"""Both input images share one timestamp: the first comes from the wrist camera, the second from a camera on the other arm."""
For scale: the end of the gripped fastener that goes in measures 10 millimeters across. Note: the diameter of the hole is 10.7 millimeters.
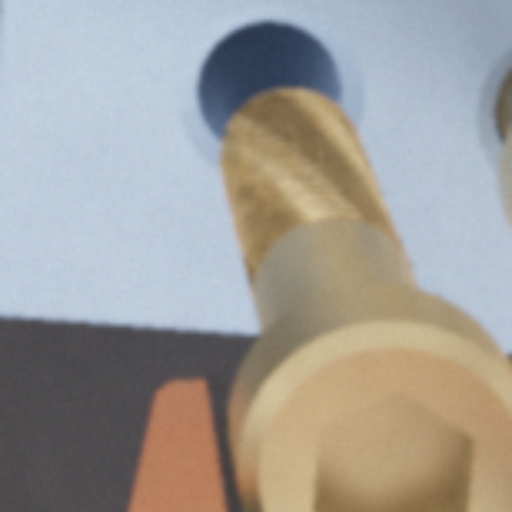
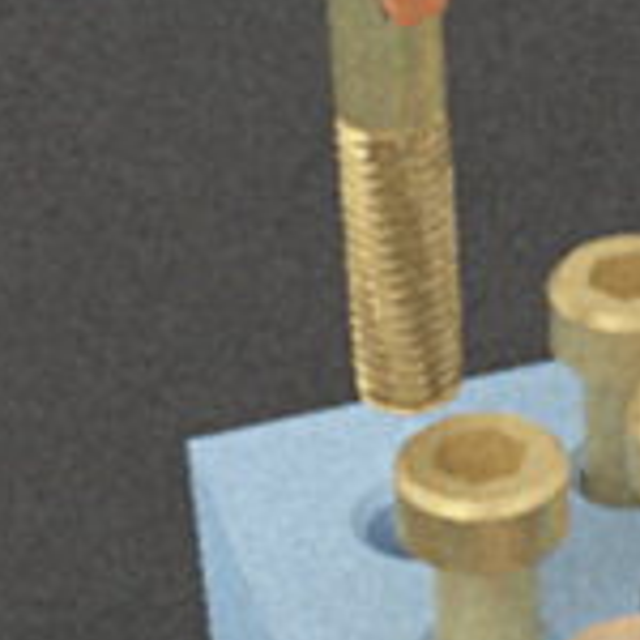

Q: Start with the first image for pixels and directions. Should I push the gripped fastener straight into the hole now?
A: Yes. It's lined up and straight, so push it straight in.
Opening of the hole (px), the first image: (270, 96)
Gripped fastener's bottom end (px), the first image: (290, 155)
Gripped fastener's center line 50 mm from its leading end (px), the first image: (375, 419)
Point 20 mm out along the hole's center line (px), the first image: (296, 174)
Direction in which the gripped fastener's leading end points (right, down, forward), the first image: [0.05, -0.11, 0.99]
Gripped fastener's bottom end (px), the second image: (410, 388)
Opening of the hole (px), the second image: (420, 516)
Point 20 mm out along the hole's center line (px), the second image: (408, 345)
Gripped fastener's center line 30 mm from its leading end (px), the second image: (391, 107)
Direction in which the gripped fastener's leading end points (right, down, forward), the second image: [0.03, 0.76, 0.64]
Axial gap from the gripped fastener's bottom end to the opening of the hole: 1.5 cm
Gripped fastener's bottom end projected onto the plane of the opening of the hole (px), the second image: (419, 516)
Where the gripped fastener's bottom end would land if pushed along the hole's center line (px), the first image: (271, 97)
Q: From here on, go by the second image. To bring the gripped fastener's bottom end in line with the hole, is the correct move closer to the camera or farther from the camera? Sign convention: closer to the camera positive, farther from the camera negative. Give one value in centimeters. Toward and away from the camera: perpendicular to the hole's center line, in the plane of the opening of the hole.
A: 0.0
